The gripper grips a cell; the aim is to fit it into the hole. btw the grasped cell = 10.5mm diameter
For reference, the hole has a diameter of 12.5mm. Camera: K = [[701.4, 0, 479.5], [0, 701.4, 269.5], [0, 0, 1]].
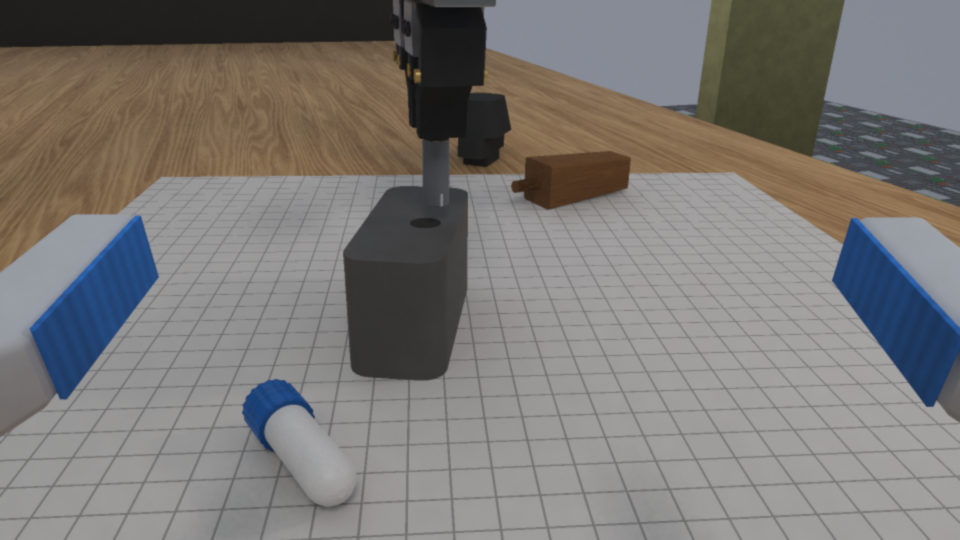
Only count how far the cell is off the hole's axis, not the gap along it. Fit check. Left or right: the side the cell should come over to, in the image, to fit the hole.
Left

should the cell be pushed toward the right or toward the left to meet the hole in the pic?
toward the left

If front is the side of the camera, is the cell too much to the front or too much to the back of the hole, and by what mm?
Too much to the back, 3.7 mm.

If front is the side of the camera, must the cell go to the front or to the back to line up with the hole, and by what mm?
To the front, 3.7 mm.

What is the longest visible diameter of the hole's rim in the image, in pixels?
31 px

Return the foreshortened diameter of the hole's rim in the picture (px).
10 px

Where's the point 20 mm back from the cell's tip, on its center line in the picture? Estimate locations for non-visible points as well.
(435,154)

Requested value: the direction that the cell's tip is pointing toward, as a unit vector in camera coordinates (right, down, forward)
[-0.02, 0.90, 0.43]

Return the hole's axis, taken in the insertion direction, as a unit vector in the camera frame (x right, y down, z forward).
[-0.02, 0.92, 0.40]

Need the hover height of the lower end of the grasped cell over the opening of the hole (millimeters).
7.1 mm

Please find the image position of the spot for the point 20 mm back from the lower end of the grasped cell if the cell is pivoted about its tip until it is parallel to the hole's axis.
(435,154)

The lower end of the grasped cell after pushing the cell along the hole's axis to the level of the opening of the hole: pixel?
(436,219)
